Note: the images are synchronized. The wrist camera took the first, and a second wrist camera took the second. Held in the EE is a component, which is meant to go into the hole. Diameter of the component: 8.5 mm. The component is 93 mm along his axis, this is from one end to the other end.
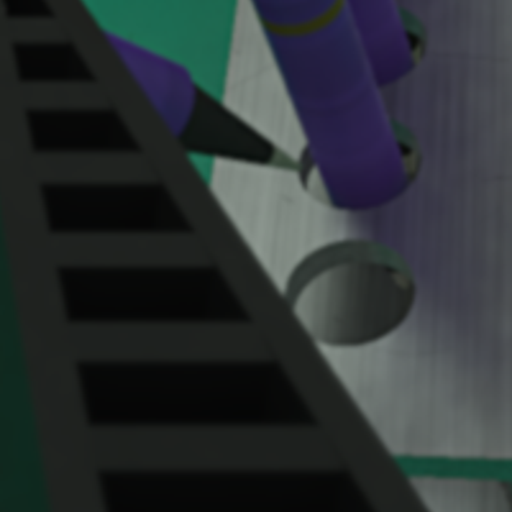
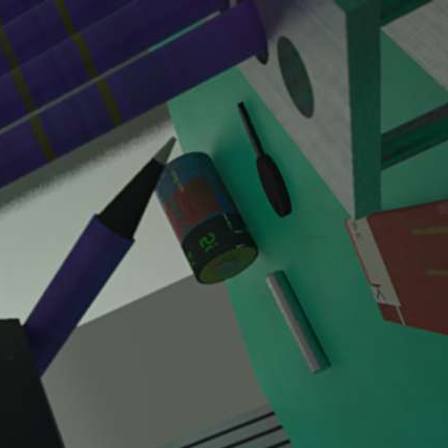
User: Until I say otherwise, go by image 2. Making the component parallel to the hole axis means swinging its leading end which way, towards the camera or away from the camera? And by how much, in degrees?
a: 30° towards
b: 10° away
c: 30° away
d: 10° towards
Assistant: b
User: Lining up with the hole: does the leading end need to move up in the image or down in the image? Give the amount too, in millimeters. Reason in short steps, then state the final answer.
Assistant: Leading end at (174,137), hole at (295,77)
Gap along the axis ≈ 18.9 mm
Pushed straight in, it lands at (293,77)
Its miss has a component of 1.6 px up in the image
Scale that way ≈ 6.82 px/mm
Offset = 1.6 / 6.82 = 0.2 mm
Answer: 0.2 mm down
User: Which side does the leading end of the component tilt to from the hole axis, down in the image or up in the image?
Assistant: up
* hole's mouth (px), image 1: (348,291)
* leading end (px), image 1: (298,167)
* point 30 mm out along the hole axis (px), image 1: (269,96)
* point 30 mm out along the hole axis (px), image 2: (110,171)
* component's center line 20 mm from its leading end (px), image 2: (103,243)
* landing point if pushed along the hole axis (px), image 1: (346,285)
